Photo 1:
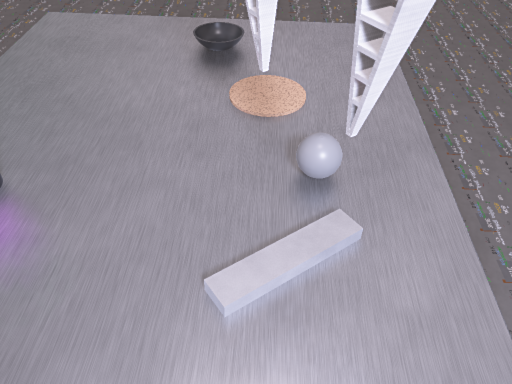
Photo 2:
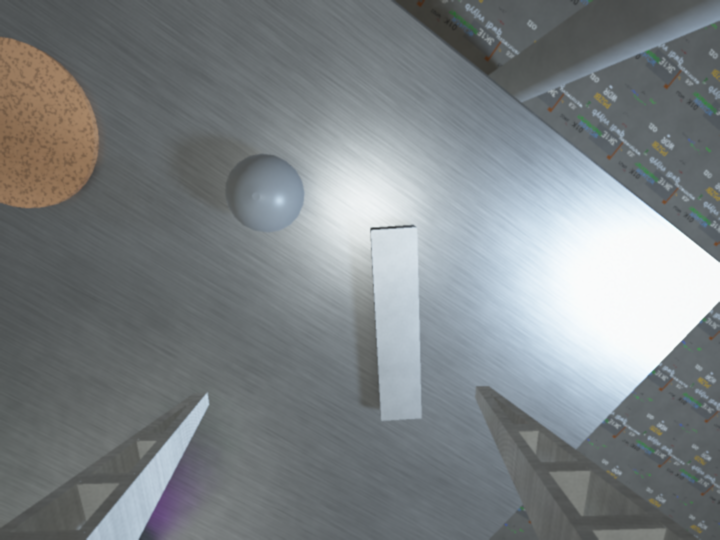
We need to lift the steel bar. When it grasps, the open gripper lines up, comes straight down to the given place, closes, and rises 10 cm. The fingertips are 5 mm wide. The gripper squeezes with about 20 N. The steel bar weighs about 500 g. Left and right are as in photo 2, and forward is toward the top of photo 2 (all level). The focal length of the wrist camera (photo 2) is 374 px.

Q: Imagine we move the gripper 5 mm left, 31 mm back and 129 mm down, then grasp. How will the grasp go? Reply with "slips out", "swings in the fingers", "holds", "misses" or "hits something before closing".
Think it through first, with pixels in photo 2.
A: Open fingertips: (272, 332) and (410, 329)
Their height above the table: 7 mm
Way in: a finger hits the steel bar at (419, 335).
Answer: hits something before closing

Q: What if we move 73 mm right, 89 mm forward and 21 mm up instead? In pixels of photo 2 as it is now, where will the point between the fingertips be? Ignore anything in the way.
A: (605, 148)

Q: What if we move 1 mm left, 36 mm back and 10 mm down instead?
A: (342, 455)
